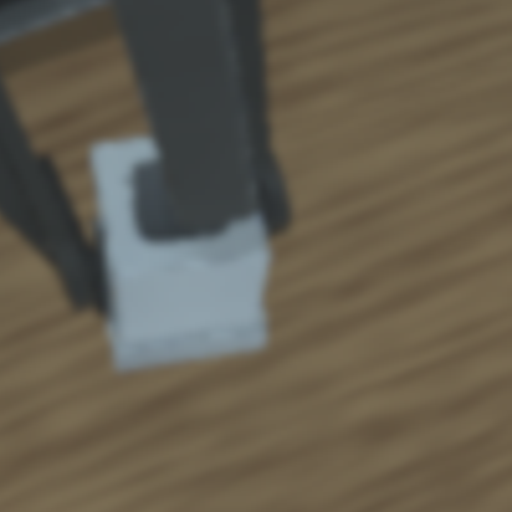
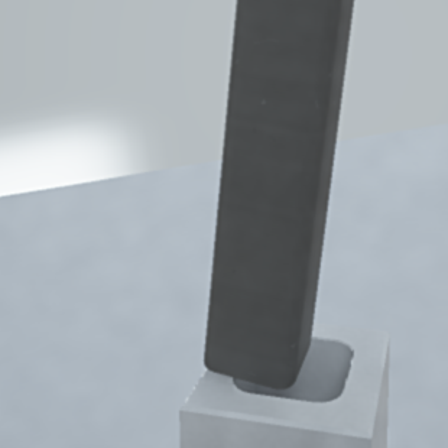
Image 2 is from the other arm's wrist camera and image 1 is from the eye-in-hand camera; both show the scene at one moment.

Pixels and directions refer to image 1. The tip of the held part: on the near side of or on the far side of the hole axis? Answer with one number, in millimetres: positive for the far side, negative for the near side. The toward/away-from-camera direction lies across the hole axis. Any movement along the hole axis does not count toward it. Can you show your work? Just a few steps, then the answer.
Image 1: tip at (212, 190), hole at (178, 198)
Image 2: tip at (259, 350), hole at (295, 364)
Let g be the gap along the axis, d the offset away from image 1's camera, and s the offset to the right in image 1
s ≈ 4.5 mm
In image 1 it looks 1.2 mm out along the axis: 0.43 g + 0.9 d - 0.03 s = 1.2
In image 2 it looks 1.5 mm out along the axis: 0.85 g - 0.47 d + 0.23 s = 1.5
Solving: g = 1.1 mm, d = 1.0 mm
Final answer: 1.0
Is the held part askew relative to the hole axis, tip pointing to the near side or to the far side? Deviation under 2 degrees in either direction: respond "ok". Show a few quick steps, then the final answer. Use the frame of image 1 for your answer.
If it were straight, the held part would be seen about 26° from end-on
It's seen about 29° from end-on
Its back end leans 29 - 26 = 3° to the far side, so its tip points to the near side
Final answer: near side
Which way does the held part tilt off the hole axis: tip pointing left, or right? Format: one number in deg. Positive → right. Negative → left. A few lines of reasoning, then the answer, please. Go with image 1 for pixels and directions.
Tip at (212, 190)
30 mm back along its center line: (186, 71)
If it were straight, that would be at (220, 80)
The difference has a component of 35.2 px left
At about 8.84 px/mm, that's 35.2 / 8.84 = 4.0 mm
Its back end leans asin(4.0 / 30) = 8° that way, so its tip points right
Final answer: 8
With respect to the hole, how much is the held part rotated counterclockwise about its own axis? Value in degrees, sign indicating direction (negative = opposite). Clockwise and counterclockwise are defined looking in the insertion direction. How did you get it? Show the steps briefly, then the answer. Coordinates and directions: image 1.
Across its tip, its midline runs from (171, 197) to (253, 183)
Matched to the hole, that would run from (171, 198) to (253, 182)
So it's rolled about 2° clockwise
Final answer: -2
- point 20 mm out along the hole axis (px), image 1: (180, 130)
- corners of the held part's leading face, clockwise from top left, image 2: (232, 314), (314, 335), (290, 393), (197, 367)
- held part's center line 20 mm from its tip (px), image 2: (276, 197)
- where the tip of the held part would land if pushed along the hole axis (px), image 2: (259, 359)
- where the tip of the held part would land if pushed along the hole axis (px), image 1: (212, 193)
